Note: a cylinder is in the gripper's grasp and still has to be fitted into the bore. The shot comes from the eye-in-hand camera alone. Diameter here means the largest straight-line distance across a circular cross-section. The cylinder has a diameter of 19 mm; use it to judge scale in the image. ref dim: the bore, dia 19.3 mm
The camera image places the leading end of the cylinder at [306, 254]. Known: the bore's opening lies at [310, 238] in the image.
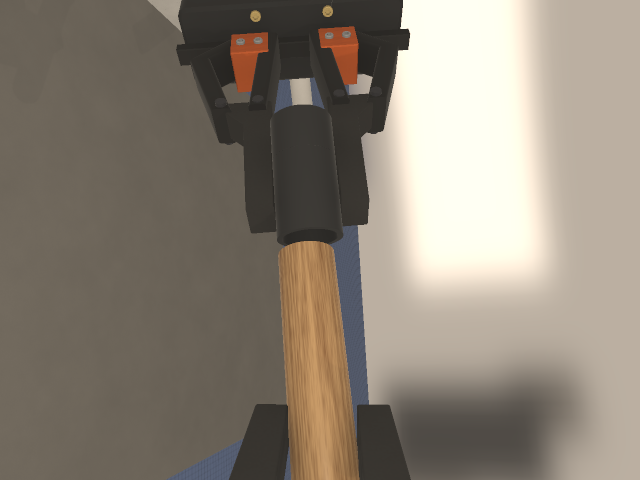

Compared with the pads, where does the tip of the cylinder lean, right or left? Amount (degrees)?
6° left
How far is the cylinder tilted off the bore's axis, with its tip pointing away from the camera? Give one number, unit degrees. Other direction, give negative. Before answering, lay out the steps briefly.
If it were straight, the cylinder would be seen about 74° from end-on
It's seen about 64° from end-on
Its tail end leans 74 - 64 = 10° toward the camera, so its tip points away from the camera
Answer: 10
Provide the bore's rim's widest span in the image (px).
56
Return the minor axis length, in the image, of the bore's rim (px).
17
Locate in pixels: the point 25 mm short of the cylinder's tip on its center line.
[312, 325]
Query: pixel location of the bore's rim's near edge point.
[309, 229]
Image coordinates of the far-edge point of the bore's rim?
[310, 246]
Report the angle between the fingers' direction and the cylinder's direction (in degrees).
50
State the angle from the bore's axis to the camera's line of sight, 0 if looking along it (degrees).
72
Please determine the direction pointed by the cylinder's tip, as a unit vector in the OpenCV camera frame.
[-0.09, -0.88, 0.46]
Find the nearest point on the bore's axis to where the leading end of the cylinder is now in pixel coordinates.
[311, 253]
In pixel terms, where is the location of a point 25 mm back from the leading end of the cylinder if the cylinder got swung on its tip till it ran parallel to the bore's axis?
[311, 328]
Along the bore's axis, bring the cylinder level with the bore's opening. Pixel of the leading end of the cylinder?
[304, 238]
